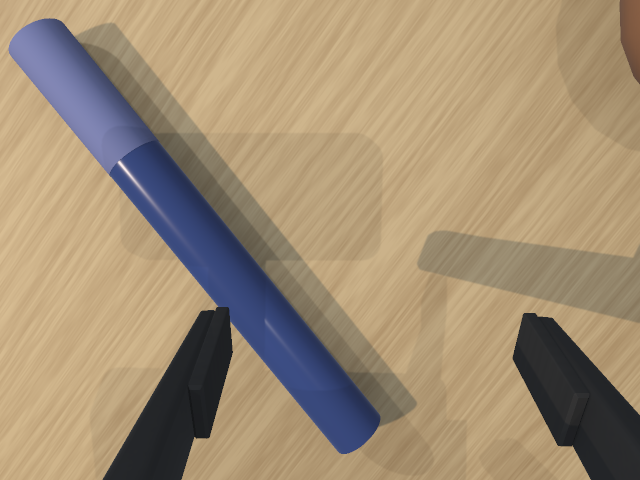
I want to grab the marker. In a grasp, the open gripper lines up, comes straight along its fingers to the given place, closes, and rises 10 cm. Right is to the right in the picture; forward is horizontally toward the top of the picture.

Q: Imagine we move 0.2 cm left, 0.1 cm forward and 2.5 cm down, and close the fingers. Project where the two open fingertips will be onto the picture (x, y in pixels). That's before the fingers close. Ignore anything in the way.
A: [245, 294] and [469, 299]

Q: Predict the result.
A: The fingers miss it, and close on air.
